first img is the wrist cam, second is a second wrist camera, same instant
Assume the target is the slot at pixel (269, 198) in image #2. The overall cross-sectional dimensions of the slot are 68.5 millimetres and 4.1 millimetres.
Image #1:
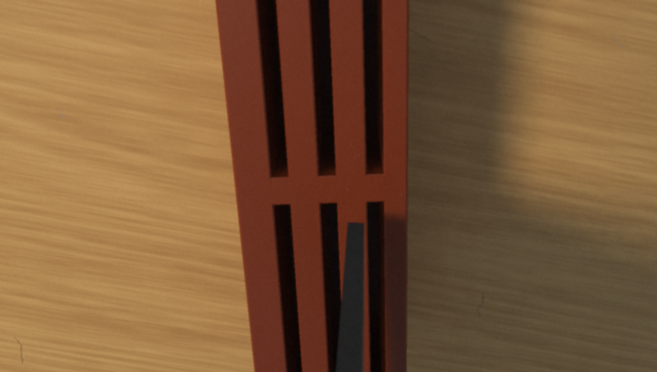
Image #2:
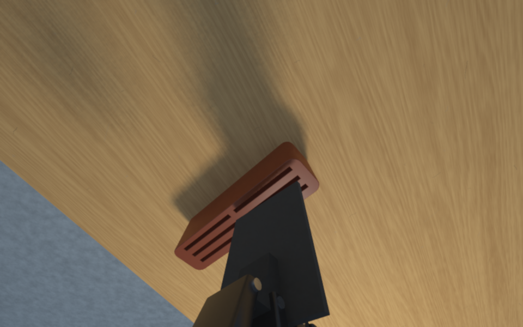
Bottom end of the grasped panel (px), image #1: (356, 352)
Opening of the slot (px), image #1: (334, 323)
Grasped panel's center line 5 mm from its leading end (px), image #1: (355, 364)
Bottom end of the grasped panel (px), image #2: (265, 203)
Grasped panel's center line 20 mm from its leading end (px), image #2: (265, 220)
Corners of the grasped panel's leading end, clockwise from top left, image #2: (236, 219), (297, 180), (300, 183), (238, 222)
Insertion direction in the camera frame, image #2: [0.01, -0.40, 0.92]
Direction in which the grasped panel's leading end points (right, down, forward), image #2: [0.05, -0.48, 0.88]
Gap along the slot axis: 12 mm
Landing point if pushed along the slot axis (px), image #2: (265, 195)
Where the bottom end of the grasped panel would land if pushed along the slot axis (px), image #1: (355, 322)
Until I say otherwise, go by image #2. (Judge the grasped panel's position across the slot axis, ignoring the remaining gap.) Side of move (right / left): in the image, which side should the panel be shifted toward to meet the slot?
Right
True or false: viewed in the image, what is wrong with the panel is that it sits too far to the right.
False
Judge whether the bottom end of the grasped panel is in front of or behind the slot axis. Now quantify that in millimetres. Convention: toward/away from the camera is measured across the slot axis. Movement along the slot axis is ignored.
In front, 4 mm
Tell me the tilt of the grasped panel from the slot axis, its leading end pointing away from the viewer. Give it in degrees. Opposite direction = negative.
-5
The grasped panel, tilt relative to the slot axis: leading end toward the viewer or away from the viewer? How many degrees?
Toward, 5°
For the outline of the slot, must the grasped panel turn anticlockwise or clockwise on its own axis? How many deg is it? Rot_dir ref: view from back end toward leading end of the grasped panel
Anticlockwise, 1°
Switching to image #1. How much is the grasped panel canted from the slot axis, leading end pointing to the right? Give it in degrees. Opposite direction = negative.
2
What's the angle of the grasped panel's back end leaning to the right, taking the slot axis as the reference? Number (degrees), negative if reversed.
-2
